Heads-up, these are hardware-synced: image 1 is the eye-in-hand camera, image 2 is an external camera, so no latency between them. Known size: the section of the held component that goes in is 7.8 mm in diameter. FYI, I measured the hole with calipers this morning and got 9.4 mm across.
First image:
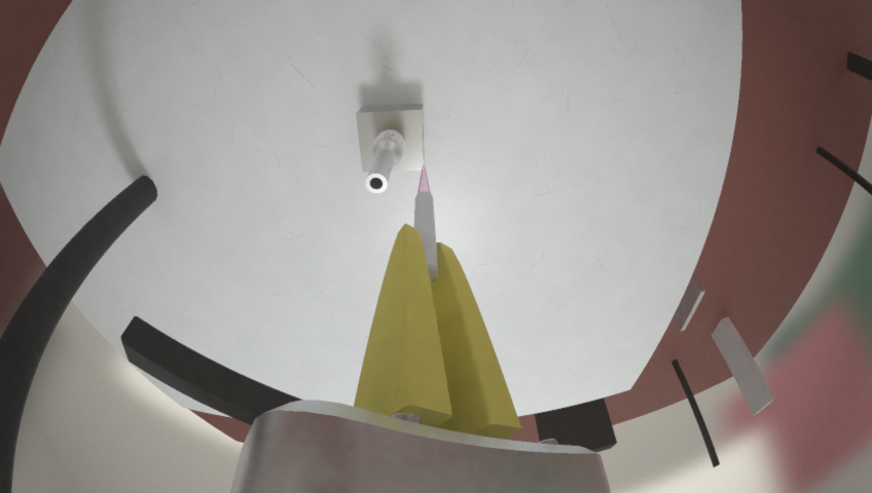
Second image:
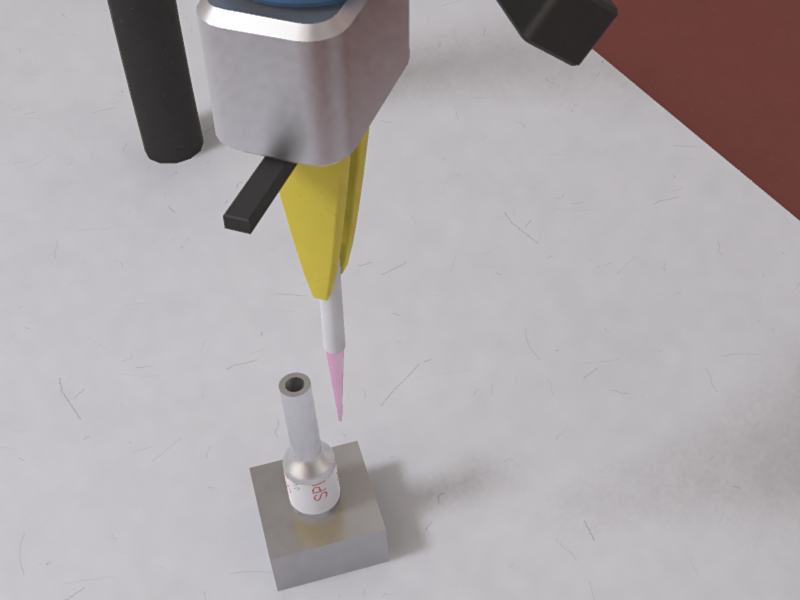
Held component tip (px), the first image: (423, 165)
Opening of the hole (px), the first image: (376, 183)
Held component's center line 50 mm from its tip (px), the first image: (424, 200)
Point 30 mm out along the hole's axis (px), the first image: (369, 205)
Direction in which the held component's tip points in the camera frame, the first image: [-0.03, -0.58, 0.82]
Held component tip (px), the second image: (340, 420)
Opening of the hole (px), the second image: (294, 384)
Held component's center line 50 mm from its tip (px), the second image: (334, 344)
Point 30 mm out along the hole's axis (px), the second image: (286, 340)
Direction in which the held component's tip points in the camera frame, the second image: [0.01, 0.71, 0.71]
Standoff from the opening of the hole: 6.3 mm
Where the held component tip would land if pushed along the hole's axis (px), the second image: (341, 428)
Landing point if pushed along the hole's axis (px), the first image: (423, 161)

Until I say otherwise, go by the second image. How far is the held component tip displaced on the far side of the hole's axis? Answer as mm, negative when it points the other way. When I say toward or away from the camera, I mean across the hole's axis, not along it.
-31.6

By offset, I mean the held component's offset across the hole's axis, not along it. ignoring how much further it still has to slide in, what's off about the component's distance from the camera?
it's too close

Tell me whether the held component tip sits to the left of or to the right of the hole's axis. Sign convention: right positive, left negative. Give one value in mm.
18.0

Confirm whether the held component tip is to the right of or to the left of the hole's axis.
Right

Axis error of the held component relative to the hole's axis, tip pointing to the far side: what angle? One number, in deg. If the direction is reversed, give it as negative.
1

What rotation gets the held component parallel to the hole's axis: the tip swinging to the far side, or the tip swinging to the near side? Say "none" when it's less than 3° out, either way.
none

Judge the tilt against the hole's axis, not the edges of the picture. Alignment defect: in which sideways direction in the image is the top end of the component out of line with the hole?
Right

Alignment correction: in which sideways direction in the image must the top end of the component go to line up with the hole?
Left
